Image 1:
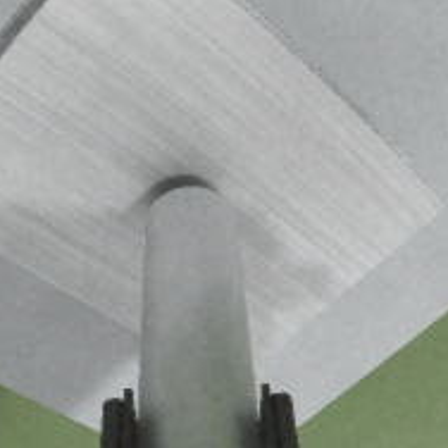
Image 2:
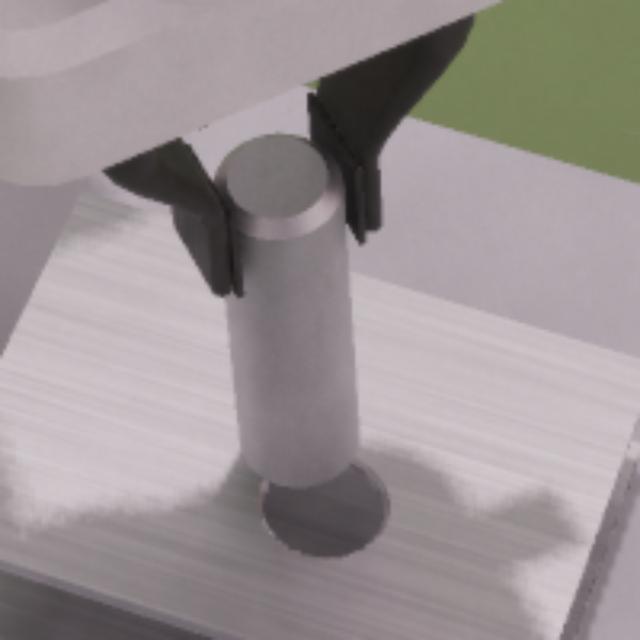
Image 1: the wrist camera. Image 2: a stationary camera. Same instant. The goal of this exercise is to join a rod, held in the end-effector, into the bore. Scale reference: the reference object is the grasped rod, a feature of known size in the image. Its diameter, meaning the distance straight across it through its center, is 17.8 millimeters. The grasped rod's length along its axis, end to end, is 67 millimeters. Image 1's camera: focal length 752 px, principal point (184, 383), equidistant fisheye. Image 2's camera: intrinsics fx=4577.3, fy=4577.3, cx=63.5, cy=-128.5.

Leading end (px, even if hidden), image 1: (190, 219)
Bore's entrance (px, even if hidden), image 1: (189, 238)
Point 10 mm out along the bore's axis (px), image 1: (196, 267)
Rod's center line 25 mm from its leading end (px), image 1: (193, 302)
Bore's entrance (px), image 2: (324, 503)
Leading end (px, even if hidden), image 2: (300, 443)
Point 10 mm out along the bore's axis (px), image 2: (328, 463)
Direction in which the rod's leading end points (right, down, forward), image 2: [0.09, 0.64, 0.77]
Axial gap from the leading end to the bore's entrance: 5 mm
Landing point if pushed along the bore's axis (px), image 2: (298, 463)
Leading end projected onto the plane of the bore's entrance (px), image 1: (187, 206)
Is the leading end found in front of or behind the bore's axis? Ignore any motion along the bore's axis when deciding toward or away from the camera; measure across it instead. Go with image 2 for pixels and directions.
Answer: Behind
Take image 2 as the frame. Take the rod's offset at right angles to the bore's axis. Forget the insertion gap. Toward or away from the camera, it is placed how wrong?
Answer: Too far away from the camera
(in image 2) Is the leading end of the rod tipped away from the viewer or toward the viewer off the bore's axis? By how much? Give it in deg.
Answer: Away, 4.3 deg
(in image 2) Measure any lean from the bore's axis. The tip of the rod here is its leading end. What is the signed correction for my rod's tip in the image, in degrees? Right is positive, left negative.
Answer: -5.4°
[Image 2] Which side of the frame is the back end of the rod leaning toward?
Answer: Left
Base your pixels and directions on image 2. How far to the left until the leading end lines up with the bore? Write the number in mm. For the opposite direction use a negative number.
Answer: -4
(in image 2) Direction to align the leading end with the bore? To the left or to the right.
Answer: Right
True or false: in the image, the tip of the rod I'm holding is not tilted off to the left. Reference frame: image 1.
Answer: True
